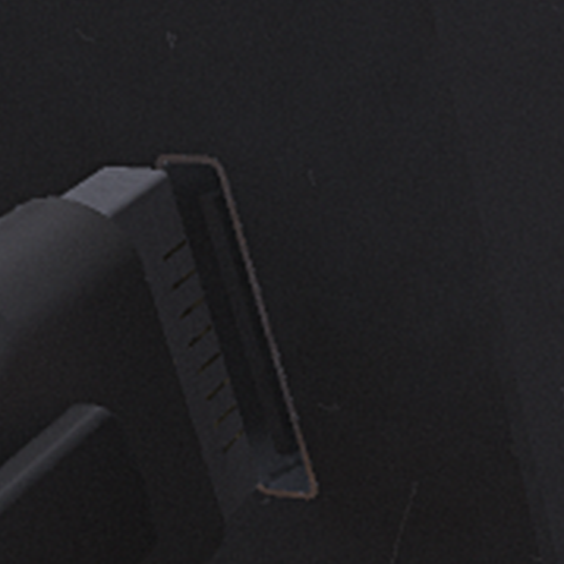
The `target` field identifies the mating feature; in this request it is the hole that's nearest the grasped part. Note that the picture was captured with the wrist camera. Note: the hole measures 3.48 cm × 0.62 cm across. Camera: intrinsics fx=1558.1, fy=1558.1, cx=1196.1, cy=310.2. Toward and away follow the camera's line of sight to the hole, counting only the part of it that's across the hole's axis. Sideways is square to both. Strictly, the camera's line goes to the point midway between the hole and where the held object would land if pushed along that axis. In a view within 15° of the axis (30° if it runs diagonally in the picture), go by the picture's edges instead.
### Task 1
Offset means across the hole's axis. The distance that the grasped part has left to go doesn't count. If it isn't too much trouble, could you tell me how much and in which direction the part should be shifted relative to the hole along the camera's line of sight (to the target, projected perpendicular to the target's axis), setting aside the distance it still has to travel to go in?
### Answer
1 mm away from the camera
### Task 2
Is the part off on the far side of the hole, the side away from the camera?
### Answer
No
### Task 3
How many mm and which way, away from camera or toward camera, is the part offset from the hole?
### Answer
1 mm toward the camera.
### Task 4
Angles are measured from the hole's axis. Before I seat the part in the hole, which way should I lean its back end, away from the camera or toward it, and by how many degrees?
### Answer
Away from the camera, by 7.4 degrees.
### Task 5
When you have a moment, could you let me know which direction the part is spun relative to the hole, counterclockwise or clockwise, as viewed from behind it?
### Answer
Clockwise
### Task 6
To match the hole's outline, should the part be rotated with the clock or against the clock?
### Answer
against
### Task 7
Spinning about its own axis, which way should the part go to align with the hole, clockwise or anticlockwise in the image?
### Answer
It should go anticlockwise.
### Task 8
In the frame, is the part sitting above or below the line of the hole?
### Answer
Above
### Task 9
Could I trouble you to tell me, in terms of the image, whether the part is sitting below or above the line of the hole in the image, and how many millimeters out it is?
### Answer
Above, 2 mm
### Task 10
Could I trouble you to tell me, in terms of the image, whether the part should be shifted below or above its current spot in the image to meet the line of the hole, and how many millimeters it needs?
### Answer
Below, 2 mm
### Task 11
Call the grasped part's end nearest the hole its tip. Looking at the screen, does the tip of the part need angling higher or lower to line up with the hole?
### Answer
Lower
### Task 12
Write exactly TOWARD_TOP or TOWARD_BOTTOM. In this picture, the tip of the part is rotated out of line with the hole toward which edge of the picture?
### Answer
TOWARD_TOP
